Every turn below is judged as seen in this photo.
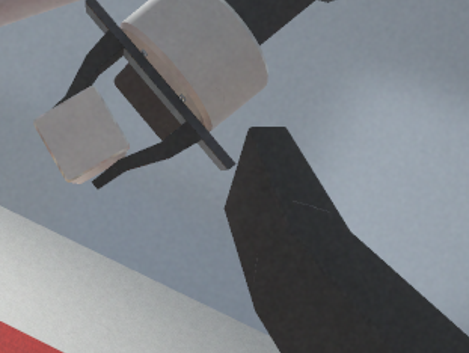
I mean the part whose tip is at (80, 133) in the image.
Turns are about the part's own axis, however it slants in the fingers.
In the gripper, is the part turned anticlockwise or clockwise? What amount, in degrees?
clockwise, 9.3°
